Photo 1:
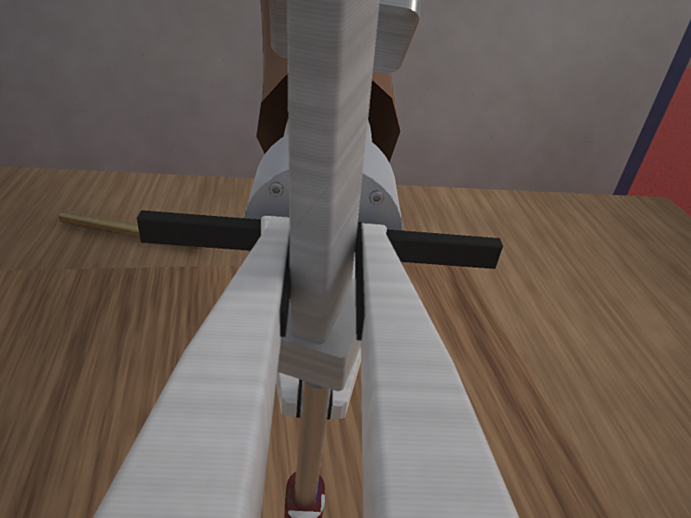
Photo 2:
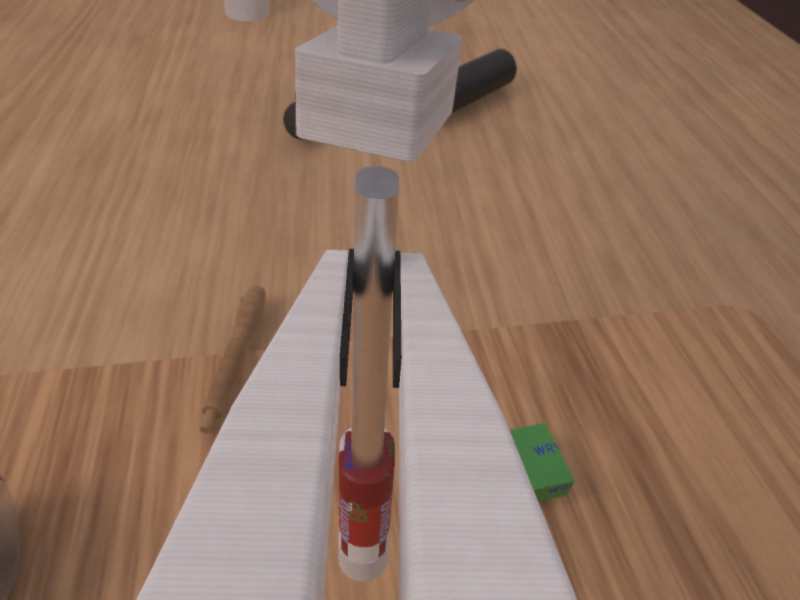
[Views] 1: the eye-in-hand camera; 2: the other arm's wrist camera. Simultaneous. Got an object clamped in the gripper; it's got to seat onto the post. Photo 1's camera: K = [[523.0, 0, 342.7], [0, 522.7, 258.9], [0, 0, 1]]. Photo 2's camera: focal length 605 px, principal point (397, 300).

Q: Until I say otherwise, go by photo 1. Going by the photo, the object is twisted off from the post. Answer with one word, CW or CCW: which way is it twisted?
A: CW

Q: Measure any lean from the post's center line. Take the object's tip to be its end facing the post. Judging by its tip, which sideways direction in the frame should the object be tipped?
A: Left

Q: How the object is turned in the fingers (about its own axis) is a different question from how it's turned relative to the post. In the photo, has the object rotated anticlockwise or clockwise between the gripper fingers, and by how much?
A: It has rotated 18° clockwise between the fingers.
